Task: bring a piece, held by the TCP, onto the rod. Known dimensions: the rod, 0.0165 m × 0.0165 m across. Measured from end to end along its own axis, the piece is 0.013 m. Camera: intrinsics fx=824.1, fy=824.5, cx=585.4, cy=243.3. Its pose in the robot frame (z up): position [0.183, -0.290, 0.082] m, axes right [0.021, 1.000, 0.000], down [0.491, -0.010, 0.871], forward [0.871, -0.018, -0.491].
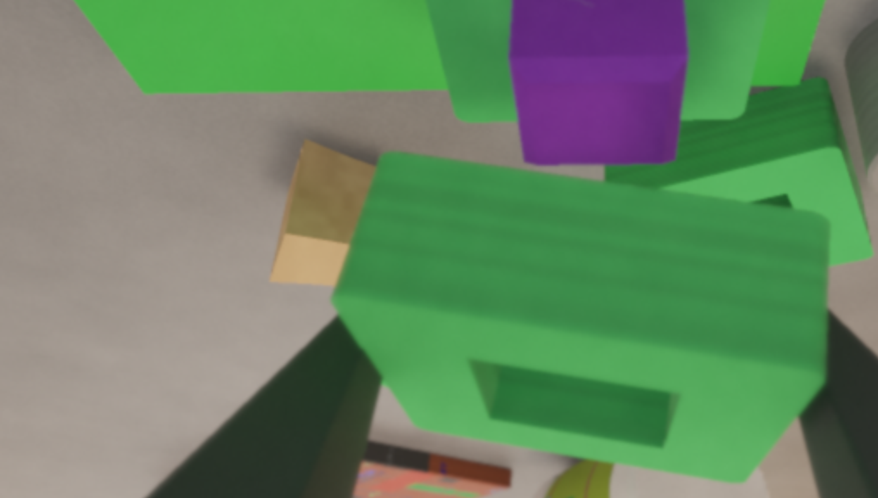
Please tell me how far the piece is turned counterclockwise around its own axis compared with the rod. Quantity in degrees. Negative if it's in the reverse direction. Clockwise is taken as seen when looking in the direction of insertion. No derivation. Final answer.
-1
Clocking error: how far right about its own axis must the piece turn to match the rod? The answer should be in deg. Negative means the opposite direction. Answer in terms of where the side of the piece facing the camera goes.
-1
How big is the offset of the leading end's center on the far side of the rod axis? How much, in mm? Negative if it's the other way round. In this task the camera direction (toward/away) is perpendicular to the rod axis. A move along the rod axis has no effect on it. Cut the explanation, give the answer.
6
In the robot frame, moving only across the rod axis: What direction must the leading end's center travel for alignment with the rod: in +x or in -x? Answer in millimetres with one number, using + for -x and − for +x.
6
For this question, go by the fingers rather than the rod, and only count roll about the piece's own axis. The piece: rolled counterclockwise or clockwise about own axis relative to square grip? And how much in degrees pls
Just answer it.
0°
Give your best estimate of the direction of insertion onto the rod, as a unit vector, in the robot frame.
[0.00, 0.00, -1.00]
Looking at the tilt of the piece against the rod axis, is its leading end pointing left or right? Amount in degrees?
10° right
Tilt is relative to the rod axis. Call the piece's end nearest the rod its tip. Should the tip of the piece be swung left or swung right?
It should be swung left.
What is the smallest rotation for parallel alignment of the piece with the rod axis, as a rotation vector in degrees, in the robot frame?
[-10, -1, 0]
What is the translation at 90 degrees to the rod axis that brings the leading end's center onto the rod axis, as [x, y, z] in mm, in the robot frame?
[-6.2, 0.2, 0.0]
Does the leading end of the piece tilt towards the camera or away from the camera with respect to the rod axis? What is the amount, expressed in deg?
1° towards
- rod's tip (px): (599, 126)
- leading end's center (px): (598, 279)
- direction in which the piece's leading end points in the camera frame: [0.17, -0.87, 0.46]
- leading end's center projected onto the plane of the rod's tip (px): (597, 162)
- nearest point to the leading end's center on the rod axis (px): (600, 248)
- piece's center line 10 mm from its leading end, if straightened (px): (598, 376)
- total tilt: 10°
